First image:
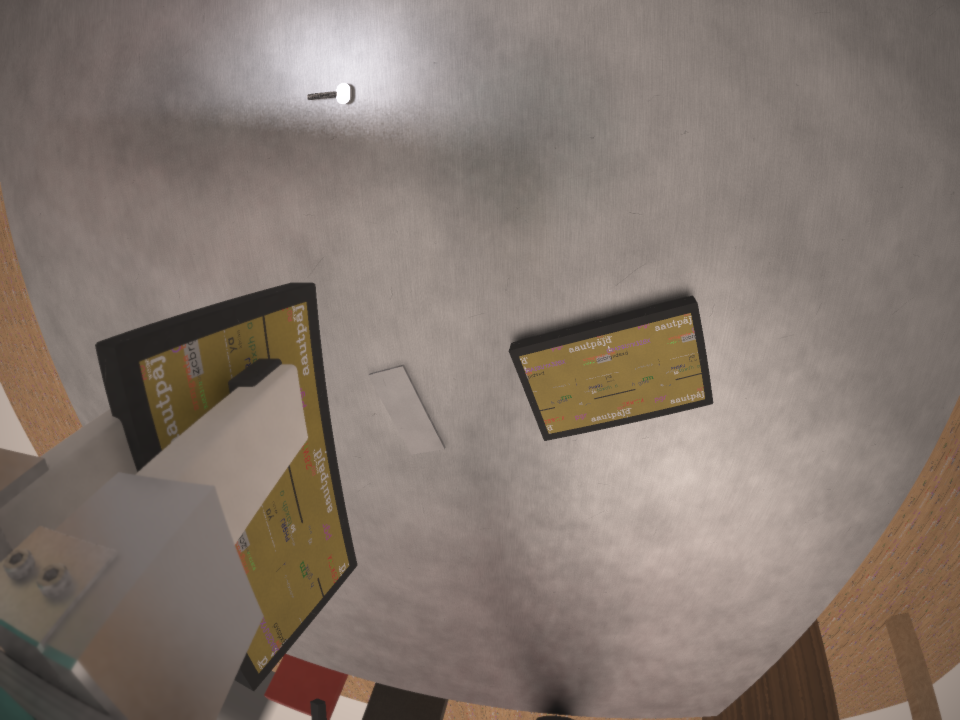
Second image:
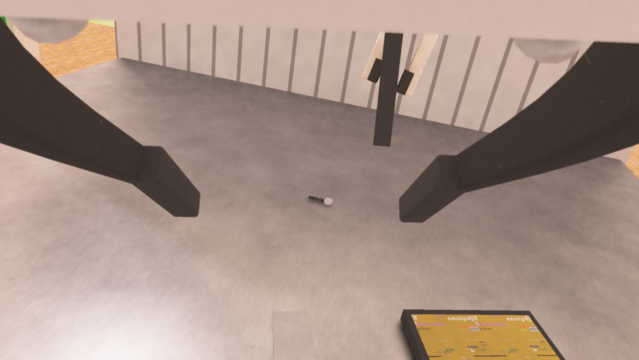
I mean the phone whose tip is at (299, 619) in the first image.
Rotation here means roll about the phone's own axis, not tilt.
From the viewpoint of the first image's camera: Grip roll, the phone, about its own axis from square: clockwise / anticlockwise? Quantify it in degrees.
17° clockwise

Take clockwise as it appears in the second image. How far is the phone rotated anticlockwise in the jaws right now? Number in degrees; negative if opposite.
17

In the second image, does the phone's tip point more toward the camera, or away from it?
Toward
